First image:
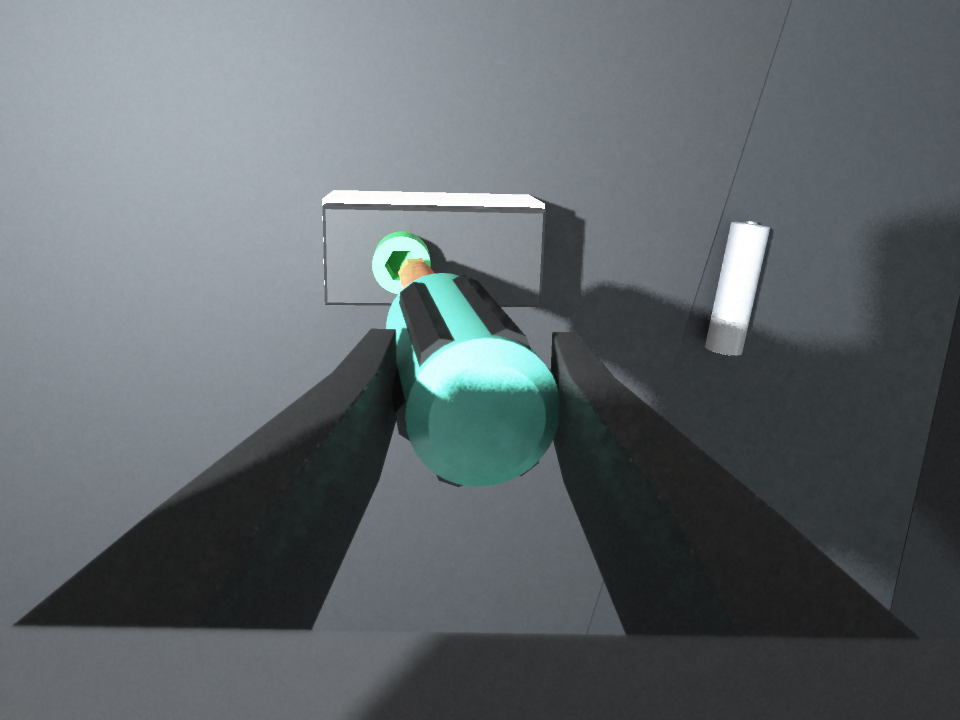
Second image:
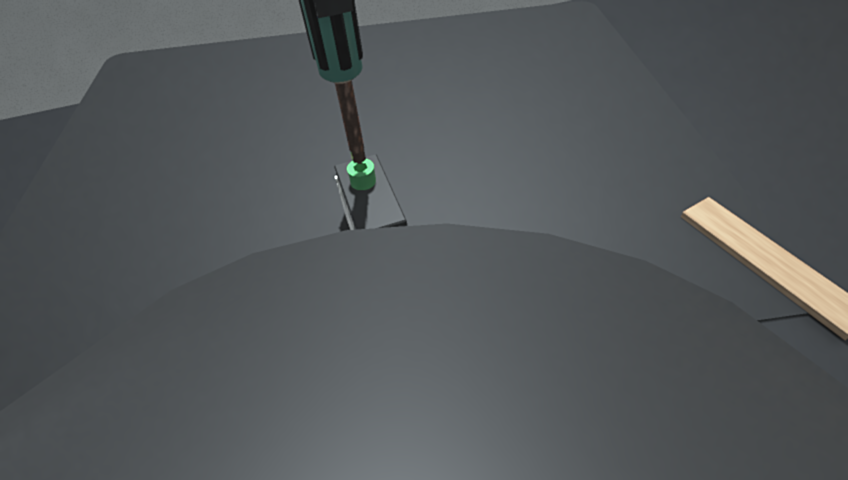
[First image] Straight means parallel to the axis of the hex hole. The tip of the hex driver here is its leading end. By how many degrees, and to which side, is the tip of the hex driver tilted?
4.8° to the left

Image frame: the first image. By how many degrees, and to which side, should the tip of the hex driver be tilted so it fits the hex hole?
4.8° to the right

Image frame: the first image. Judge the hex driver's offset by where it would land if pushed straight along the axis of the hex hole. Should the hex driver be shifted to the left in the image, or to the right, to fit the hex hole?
It should be shifted to the left.
